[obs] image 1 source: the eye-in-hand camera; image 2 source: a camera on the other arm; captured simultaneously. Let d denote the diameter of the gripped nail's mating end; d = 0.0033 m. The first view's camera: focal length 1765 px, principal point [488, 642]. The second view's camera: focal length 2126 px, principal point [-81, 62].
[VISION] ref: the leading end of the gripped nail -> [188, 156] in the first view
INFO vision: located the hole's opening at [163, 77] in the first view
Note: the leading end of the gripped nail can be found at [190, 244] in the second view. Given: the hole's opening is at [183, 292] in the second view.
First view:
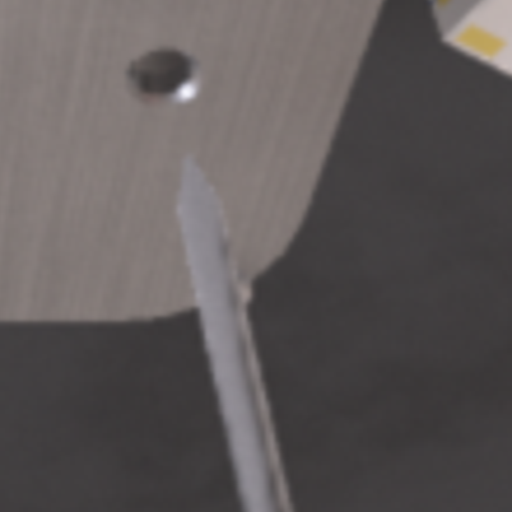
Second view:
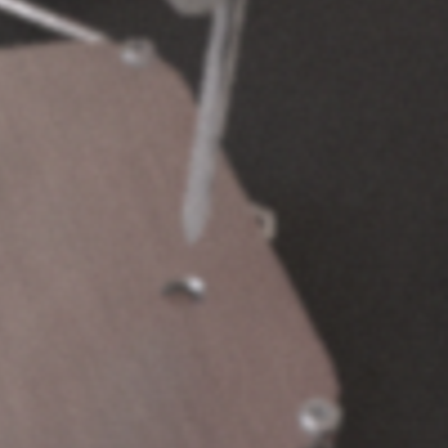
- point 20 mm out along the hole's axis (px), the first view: [210, 282]
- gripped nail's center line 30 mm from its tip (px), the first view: [262, 490]
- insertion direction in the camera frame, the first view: [-0.25, -0.89, 0.39]
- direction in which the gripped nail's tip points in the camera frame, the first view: [-0.24, -0.88, 0.40]
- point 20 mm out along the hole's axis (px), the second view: [201, 189]
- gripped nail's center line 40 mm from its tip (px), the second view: [227, 19]
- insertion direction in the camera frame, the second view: [-0.05, 0.77, 0.64]
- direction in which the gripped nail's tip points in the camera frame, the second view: [-0.04, 0.77, 0.64]
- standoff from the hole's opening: 9 mm
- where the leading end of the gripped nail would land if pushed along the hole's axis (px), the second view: [182, 288]
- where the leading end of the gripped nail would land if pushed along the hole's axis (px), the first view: [168, 70]
